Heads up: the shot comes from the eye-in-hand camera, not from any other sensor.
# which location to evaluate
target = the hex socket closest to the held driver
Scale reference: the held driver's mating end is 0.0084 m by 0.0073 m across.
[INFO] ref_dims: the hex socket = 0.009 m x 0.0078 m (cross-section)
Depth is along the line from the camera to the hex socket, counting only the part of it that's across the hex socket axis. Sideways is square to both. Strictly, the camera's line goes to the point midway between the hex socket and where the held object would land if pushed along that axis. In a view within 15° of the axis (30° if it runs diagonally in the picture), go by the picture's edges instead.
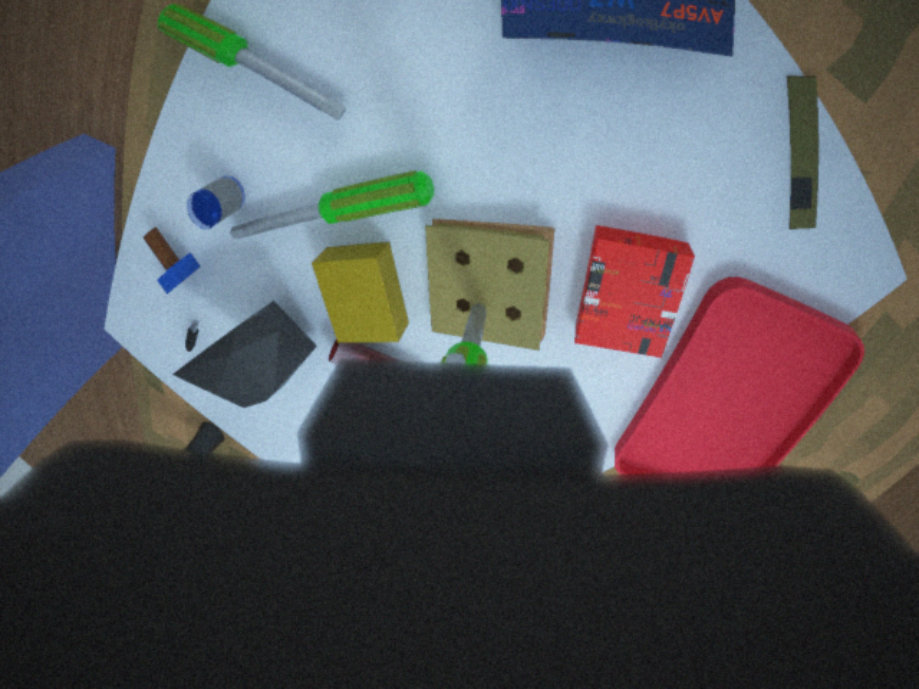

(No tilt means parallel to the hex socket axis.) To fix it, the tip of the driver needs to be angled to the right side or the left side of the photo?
It needs to be angled to the right side.

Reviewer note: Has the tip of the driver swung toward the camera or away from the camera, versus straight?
The tip has swung 19° away from the camera.

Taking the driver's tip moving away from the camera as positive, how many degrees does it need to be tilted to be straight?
-19°

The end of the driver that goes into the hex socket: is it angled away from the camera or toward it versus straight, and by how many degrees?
Away from the camera, 19°

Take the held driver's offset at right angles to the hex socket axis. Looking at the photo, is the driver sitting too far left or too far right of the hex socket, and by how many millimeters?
Too far right, 8 mm

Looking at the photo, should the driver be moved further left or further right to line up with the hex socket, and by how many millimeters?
Further left, 8 mm

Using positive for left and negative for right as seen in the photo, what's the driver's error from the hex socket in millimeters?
-8 mm
